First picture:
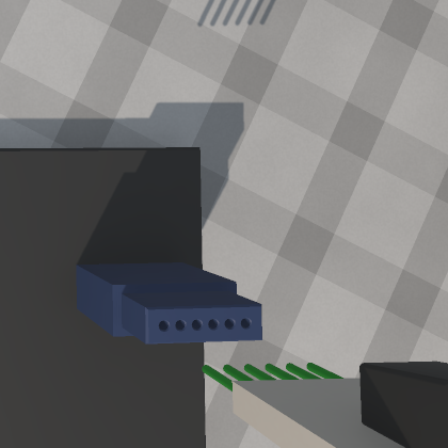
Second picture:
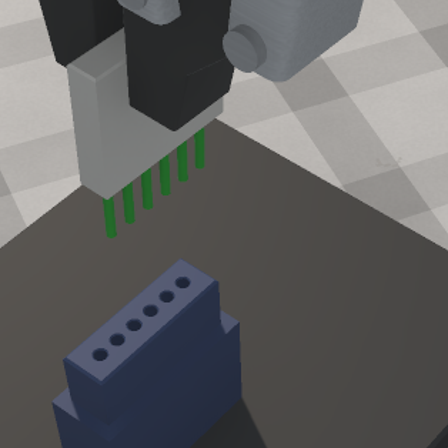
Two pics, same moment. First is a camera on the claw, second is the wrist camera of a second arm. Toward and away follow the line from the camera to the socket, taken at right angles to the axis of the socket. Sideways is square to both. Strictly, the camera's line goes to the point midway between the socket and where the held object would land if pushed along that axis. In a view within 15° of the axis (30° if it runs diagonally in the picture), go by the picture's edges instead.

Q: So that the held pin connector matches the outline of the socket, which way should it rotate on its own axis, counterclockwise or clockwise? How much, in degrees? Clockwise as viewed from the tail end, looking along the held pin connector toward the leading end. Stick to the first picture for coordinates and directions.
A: 0°
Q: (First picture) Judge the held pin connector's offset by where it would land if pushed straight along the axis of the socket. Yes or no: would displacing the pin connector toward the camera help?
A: No
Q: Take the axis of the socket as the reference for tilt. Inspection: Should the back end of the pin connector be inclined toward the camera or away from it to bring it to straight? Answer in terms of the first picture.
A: The back end should be inclined 2° away from the camera.
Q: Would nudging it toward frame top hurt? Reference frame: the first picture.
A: No
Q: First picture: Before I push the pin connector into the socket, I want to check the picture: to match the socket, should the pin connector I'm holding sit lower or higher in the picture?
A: higher
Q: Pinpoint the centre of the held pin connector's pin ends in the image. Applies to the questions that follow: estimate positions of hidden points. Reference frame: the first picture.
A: [258, 367]
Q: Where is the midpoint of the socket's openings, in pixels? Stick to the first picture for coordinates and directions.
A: [205, 324]
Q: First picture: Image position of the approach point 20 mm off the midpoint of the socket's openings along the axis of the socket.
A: [288, 367]
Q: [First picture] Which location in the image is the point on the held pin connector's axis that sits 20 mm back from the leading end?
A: [381, 437]
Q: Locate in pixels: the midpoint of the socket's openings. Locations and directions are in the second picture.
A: [142, 317]
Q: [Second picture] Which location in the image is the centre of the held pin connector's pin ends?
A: [156, 199]
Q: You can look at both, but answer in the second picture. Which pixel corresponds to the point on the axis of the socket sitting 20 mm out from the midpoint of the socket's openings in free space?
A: [130, 219]
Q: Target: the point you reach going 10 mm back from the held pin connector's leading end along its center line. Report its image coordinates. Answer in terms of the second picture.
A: [153, 142]
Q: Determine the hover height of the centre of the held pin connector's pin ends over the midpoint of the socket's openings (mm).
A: 20.0 mm
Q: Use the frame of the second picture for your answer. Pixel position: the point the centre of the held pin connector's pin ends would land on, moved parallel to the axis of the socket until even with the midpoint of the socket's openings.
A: [166, 297]
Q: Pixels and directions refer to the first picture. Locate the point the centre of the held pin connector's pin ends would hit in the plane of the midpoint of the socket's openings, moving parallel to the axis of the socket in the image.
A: [181, 324]
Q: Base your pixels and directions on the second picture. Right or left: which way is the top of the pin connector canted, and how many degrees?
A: Right, 2 degrees
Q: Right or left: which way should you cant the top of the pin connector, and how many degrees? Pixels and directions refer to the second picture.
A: Left, 2 degrees
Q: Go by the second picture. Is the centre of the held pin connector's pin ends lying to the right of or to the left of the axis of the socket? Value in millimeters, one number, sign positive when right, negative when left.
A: 3.8
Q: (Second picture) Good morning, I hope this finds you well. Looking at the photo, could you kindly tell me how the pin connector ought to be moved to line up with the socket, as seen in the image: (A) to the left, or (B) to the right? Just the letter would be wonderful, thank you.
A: A
